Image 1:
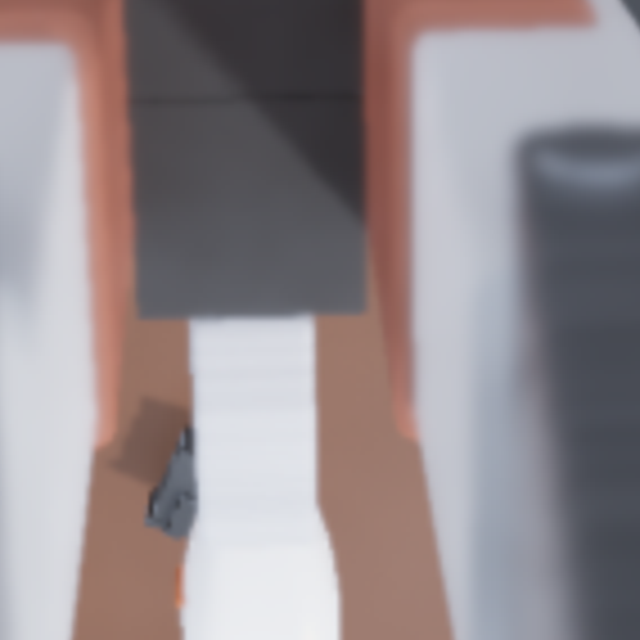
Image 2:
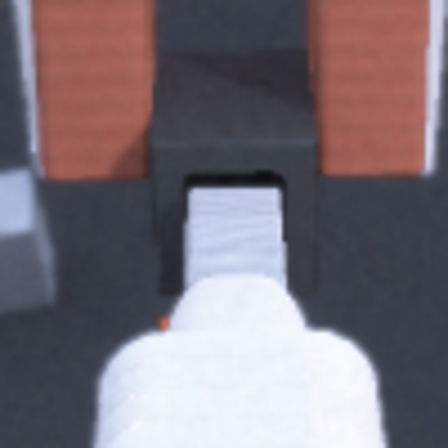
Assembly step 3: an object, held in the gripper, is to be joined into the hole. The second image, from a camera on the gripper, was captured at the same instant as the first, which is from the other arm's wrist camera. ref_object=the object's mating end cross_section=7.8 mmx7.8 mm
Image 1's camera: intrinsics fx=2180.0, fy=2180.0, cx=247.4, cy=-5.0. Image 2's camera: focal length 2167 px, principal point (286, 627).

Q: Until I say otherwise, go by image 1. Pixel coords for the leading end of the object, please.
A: (250, 292)
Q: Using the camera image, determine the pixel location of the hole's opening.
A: (250, 266)
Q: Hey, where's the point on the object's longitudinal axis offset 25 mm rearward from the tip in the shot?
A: (260, 611)
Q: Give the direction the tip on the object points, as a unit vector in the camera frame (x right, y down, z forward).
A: [-0.03, -0.94, -0.35]
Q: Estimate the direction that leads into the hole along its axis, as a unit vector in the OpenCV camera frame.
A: [-0.03, -0.94, -0.35]
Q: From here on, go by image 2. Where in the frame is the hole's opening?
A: (234, 220)
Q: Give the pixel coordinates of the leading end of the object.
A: (234, 229)
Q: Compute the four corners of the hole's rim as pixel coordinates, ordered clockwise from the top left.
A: (181, 172), (286, 170), (286, 267), (184, 269)
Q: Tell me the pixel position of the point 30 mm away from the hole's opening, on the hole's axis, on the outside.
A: (237, 376)
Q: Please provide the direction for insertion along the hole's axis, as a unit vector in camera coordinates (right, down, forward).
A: [-0.03, -0.55, 0.84]
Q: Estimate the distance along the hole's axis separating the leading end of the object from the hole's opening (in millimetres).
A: 1.9 mm
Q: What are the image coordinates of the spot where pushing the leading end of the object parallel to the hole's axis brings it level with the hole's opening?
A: (234, 221)
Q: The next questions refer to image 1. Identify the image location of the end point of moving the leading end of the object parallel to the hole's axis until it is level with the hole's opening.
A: (250, 266)
